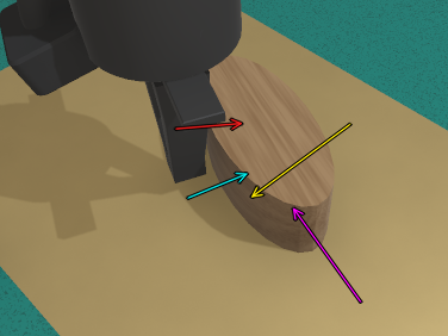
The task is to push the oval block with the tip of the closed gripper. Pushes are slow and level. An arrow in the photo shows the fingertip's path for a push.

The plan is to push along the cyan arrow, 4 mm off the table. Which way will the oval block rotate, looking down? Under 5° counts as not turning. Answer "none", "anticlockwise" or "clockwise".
none
